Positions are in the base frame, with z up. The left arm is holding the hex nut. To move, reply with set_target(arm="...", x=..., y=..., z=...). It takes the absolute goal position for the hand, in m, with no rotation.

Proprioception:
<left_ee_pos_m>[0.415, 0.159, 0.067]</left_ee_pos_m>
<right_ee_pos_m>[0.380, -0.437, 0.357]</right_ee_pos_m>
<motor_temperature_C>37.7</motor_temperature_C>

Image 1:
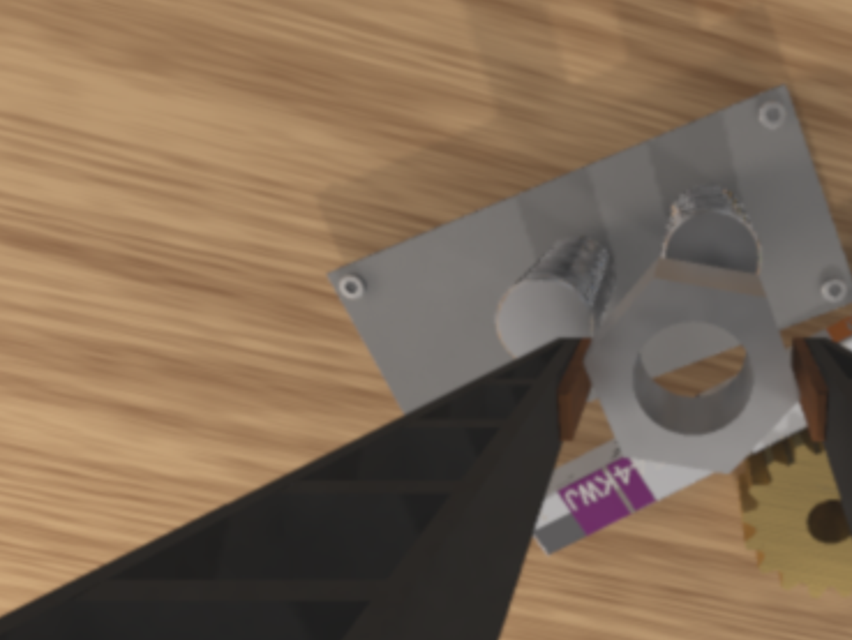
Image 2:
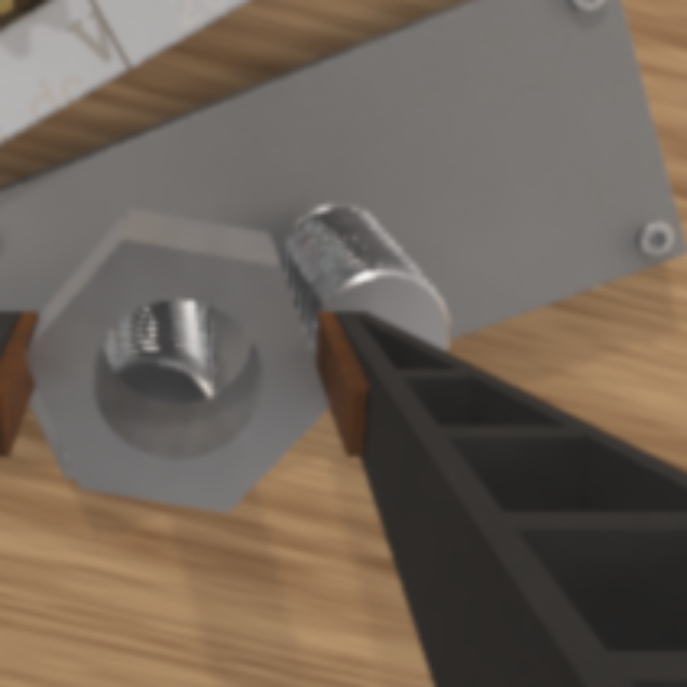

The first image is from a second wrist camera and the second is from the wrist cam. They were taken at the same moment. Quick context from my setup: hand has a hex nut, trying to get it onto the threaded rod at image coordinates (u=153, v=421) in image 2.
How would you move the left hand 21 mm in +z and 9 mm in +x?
set_target(arm="left", x=0.424, y=0.159, z=0.088)
